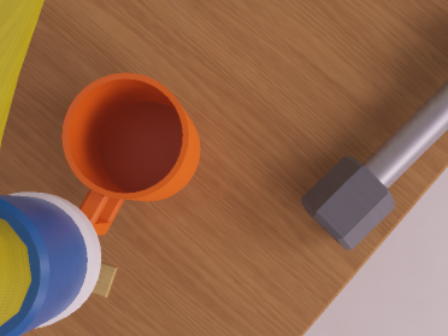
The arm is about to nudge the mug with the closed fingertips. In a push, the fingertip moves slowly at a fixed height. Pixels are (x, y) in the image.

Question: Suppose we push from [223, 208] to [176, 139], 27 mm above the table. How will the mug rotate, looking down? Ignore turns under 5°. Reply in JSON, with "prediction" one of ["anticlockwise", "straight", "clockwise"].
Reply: {"prediction": "anticlockwise"}
